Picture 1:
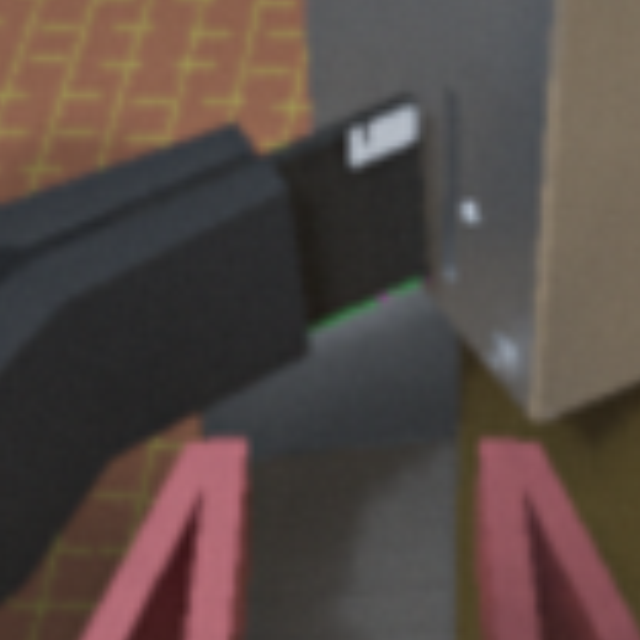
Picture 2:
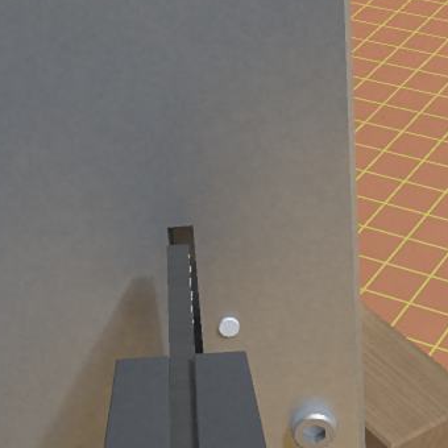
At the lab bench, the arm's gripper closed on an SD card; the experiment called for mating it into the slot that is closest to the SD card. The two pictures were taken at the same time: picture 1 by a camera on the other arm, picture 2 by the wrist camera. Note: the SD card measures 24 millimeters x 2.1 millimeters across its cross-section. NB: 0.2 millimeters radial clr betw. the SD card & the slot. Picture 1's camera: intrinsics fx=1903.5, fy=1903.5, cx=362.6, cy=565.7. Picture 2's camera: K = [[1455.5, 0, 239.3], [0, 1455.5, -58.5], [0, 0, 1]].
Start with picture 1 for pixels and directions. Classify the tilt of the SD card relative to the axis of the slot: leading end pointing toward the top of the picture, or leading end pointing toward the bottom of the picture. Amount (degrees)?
Up, 3.0°
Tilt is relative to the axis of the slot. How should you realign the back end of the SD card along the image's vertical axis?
Tilt it up
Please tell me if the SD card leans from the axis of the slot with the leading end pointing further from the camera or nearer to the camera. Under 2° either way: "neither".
Nearer
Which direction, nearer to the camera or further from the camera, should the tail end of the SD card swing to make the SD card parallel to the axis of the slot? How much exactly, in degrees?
Nearer, 2.4°
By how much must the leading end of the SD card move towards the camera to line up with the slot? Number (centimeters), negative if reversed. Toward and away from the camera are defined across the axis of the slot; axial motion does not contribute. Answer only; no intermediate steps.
0.0
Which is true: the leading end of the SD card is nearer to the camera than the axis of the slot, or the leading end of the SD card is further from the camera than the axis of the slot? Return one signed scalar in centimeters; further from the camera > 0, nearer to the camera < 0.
0.0
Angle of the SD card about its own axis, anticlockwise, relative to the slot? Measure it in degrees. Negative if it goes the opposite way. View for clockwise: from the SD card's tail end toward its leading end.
-1.4
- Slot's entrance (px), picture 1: [450, 190]
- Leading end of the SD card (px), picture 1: [420, 189]
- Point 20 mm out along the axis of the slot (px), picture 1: [276, 255]
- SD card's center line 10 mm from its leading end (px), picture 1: [334, 227]
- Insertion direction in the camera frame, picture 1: [0.88, -0.38, 0.28]
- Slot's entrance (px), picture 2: [189, 328]
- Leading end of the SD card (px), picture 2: [183, 341]
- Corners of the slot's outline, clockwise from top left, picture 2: [167, 227], [193, 225], [209, 424], [185, 426]
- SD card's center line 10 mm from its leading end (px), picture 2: [186, 414]
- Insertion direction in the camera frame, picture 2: [-0.05, -0.37, 0.93]
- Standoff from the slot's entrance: 0.3 cm
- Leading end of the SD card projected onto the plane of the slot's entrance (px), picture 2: [183, 320]
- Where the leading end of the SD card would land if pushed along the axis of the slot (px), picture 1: [448, 179]
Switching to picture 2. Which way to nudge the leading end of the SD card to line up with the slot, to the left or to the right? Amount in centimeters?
Right, 0.1 cm
